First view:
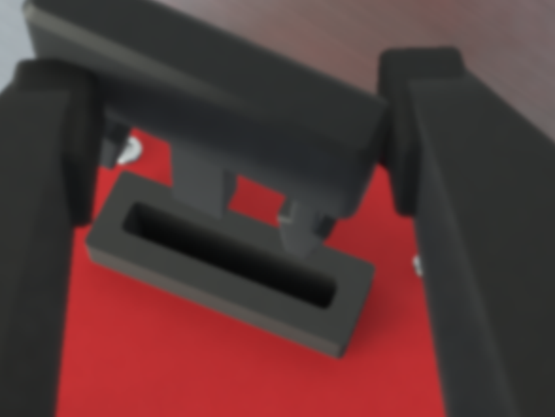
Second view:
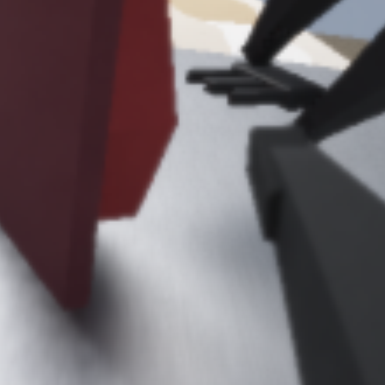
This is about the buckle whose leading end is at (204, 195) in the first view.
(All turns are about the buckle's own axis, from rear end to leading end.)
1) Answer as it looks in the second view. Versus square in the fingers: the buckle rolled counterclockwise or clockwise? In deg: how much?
27° counterclockwise
